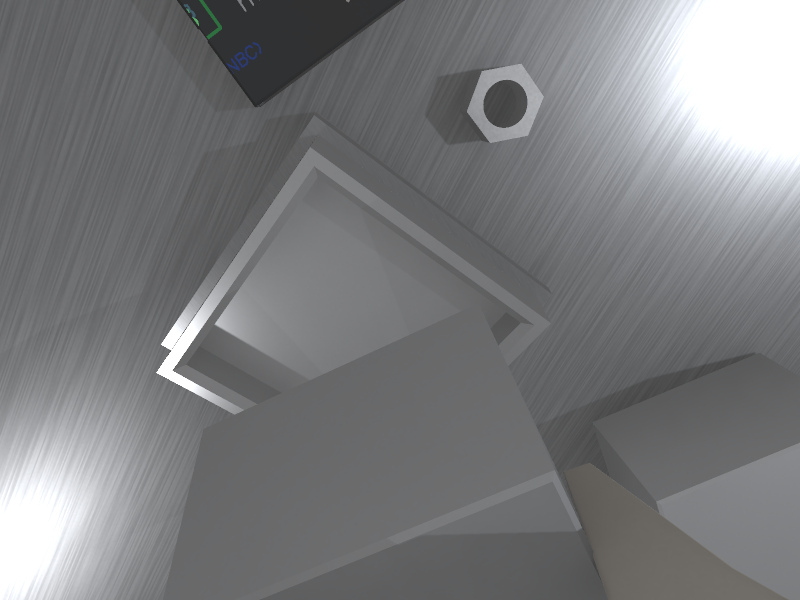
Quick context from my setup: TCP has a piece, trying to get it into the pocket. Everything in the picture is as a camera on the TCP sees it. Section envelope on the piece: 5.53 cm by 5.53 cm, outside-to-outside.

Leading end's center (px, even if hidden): (400, 456)
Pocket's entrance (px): (350, 348)
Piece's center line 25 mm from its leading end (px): (419, 570)
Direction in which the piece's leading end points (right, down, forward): [-0.13, -0.53, 0.84]
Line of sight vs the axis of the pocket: 32.0°

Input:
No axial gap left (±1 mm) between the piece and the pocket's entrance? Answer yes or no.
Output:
No
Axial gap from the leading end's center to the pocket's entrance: 0.0269 m
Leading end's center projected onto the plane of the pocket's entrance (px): (398, 380)
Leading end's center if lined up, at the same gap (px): (343, 420)
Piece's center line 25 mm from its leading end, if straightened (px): (404, 562)

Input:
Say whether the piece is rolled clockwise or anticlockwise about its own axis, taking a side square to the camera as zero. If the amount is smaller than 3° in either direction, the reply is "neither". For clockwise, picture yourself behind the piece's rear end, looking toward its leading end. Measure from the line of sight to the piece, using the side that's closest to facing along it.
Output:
Anticlockwise

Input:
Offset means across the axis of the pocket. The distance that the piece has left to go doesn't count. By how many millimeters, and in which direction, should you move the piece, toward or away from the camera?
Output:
8.9 mm toward the camera

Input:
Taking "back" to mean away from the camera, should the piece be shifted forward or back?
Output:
forward

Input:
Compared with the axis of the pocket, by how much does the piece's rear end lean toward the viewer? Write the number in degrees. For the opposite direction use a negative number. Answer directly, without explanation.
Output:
-5.2

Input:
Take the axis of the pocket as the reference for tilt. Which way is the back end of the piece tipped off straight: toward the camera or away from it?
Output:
The back end is tipped away from the camera.

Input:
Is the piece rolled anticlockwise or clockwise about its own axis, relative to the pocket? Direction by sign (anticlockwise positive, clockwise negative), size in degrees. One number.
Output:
-27.0

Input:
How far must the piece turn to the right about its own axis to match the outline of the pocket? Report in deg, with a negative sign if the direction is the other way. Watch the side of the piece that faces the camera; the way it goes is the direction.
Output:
-27.0
